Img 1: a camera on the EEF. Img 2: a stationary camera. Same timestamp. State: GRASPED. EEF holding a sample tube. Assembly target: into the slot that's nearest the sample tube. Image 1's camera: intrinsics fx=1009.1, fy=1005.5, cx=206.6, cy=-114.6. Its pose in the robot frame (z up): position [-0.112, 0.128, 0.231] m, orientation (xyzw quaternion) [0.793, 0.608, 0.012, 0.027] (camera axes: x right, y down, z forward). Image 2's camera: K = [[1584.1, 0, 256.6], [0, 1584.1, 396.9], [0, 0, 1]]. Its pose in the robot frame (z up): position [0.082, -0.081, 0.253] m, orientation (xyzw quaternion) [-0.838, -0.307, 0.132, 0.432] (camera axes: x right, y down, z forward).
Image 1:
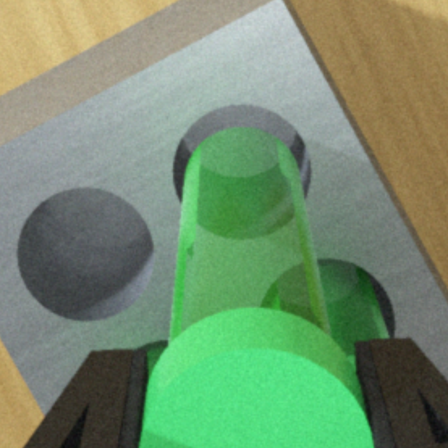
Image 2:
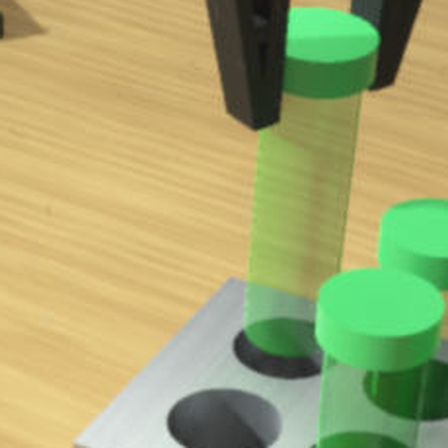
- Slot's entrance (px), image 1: x=241, y=172
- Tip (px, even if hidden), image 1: x=242, y=180
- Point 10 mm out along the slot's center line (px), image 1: x=243, y=197
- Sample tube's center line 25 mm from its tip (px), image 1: x=246, y=261
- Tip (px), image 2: x=288, y=333
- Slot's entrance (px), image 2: x=287, y=347
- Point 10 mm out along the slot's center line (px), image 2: x=290, y=303
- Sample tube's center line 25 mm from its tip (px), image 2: x=299, y=219
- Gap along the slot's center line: 3.3 mm
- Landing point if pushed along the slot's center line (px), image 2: x=287, y=347
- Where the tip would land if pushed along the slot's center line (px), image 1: x=241, y=172

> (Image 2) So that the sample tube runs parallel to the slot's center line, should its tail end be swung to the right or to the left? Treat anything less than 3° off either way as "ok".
ok

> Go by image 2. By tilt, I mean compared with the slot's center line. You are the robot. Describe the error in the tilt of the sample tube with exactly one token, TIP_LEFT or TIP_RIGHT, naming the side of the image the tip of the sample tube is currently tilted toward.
TIP_LEFT

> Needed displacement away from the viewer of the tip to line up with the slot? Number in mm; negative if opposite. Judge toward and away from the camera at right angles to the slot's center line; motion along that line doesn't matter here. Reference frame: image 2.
0.0

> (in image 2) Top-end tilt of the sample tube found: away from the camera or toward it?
The top end is tilted 2.1° toward the camera.

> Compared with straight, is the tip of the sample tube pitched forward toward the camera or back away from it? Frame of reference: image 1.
The tip is pitched forward toward the camera.

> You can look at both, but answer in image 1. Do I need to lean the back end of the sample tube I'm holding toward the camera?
Yes.
